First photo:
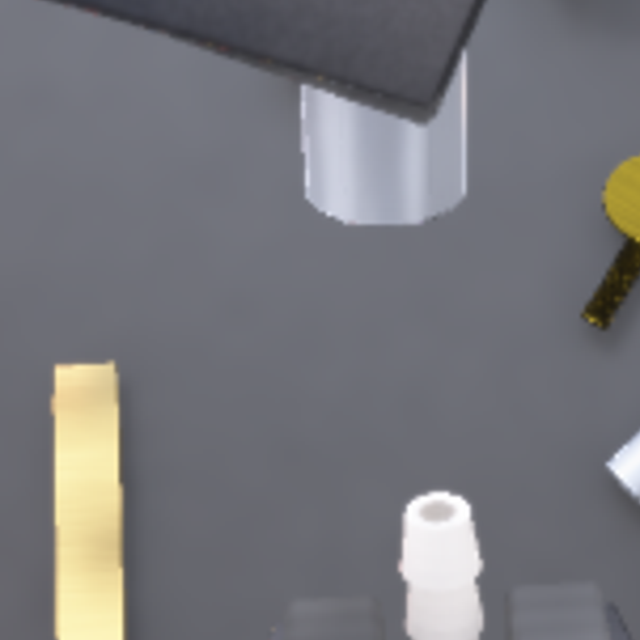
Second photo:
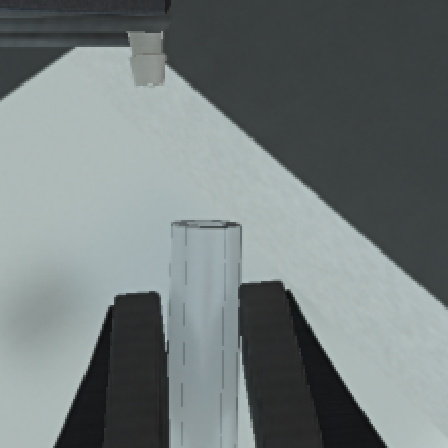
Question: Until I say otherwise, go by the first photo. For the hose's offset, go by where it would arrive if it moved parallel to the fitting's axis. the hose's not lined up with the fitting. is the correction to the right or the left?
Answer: to the right
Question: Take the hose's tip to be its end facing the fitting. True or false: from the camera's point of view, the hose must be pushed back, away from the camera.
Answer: False
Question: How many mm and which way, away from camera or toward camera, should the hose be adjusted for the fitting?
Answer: 7.3 mm toward the camera.
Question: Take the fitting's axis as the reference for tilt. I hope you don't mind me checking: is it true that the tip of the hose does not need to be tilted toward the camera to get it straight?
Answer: No
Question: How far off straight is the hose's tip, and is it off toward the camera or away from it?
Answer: 6°, away from the camera
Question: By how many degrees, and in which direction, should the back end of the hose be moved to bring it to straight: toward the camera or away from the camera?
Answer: 6°, away from the camera
